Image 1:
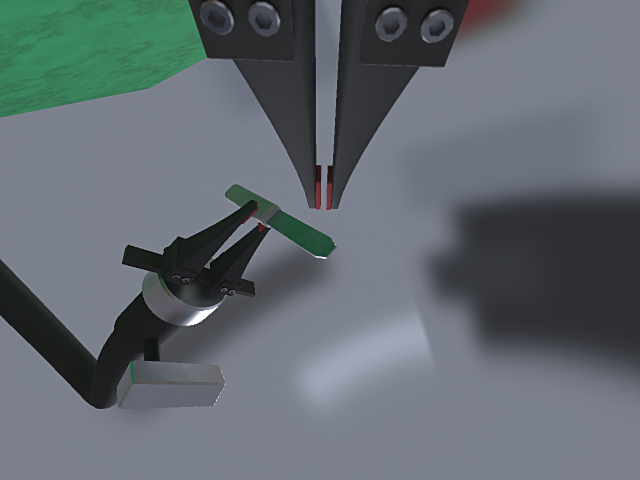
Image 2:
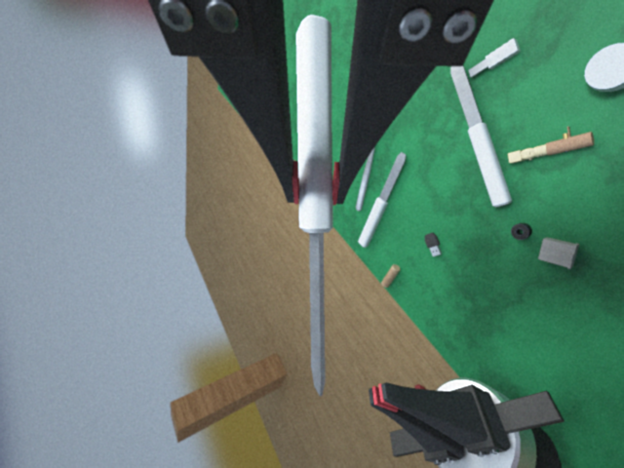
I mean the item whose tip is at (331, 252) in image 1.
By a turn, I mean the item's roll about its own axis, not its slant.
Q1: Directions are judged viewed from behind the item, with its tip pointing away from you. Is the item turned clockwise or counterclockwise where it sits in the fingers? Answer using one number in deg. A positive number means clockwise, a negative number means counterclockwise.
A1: -18

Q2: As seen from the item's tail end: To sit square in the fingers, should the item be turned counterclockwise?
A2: no

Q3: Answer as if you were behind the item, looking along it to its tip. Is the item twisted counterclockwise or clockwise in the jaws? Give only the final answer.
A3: counterclockwise

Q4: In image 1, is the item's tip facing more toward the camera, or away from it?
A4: toward
